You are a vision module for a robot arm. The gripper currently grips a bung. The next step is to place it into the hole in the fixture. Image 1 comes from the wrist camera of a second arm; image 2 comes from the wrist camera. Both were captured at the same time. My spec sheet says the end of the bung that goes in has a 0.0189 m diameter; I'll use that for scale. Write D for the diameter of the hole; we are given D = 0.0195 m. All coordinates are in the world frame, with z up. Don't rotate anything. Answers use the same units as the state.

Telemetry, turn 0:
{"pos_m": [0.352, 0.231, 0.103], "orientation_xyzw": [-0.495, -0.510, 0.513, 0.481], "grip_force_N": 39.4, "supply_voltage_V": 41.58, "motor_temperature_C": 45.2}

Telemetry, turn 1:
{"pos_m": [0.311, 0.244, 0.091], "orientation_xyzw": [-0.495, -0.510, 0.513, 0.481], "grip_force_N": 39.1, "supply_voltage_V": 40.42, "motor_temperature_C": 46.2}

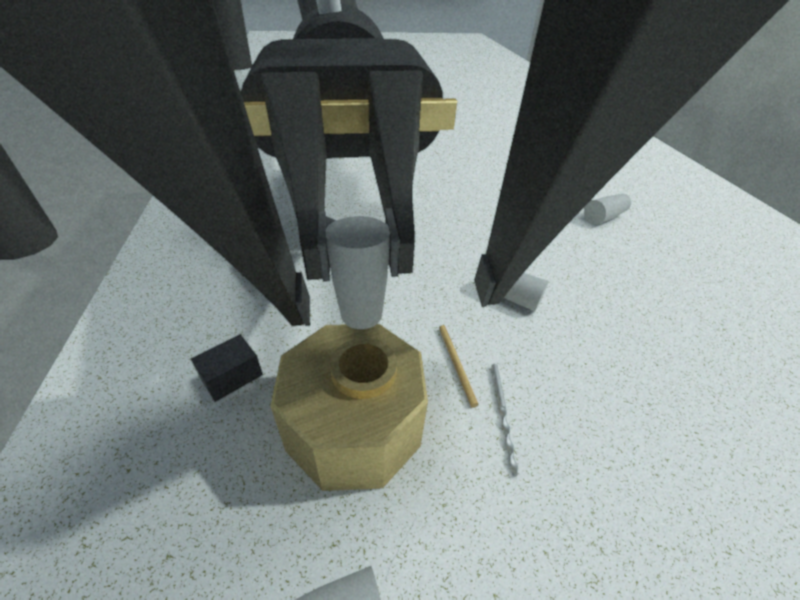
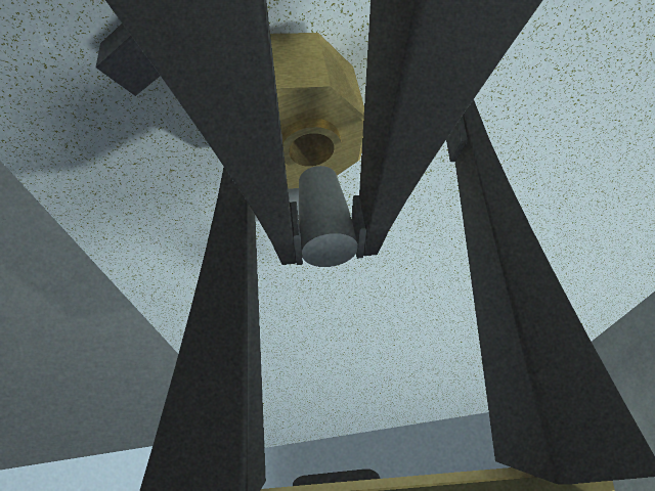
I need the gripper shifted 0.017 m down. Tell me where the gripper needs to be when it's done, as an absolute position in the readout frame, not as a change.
[0.311, 0.244, 0.074]

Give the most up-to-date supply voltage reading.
40.42 V

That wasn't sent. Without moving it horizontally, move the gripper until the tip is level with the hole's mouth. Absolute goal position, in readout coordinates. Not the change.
[0.311, 0.244, 0.070]

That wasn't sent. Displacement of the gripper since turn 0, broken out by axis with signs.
[-0.041, 0.013, -0.012]
